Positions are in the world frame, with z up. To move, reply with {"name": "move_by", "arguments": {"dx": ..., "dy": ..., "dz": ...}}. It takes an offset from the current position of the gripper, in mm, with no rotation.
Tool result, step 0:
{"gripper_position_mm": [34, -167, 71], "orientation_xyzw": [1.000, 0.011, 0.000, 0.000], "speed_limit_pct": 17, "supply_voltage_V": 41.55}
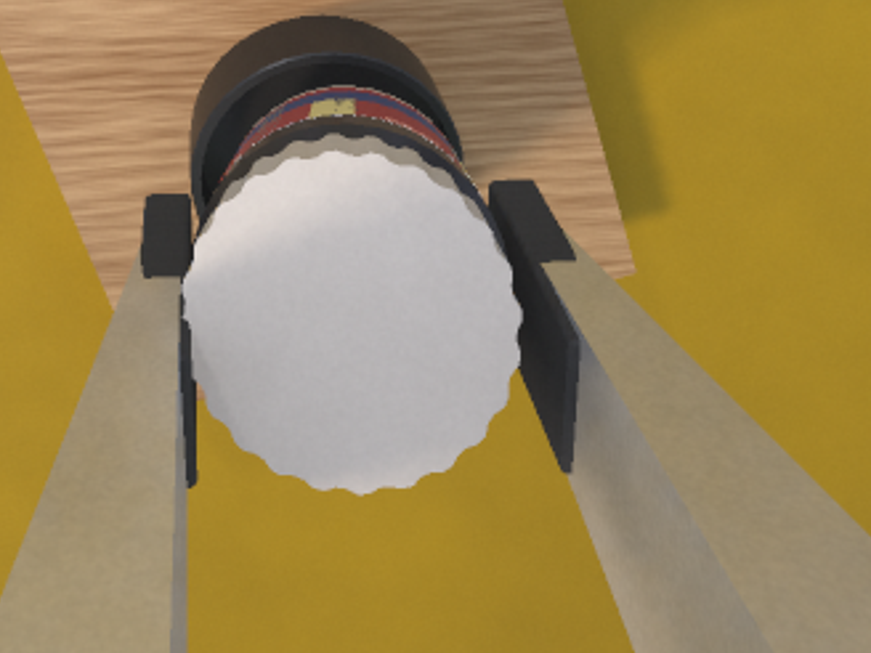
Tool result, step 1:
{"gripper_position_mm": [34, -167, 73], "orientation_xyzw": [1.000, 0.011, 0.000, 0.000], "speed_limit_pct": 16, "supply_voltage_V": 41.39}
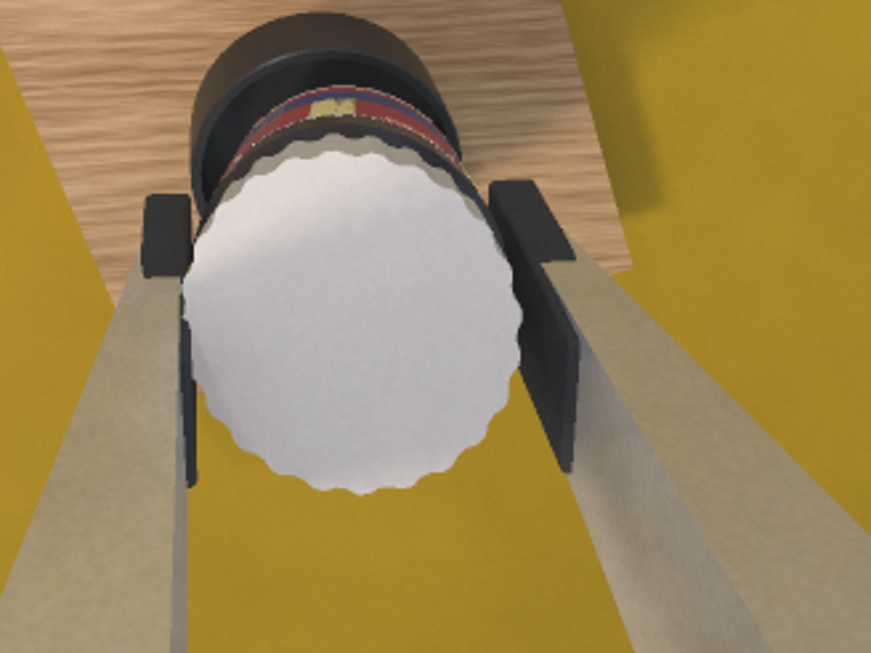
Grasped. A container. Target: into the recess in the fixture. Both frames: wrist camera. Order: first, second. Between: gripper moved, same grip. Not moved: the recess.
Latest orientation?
[1.000, 0.011, 0.000, 0.000]
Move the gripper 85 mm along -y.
{"name": "move_by", "arguments": {"dx": 0, "dy": -85, "dz": 0}}
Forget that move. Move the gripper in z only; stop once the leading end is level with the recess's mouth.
{"name": "move_by", "arguments": {"dx": 0, "dy": 0, "dz": -8}}
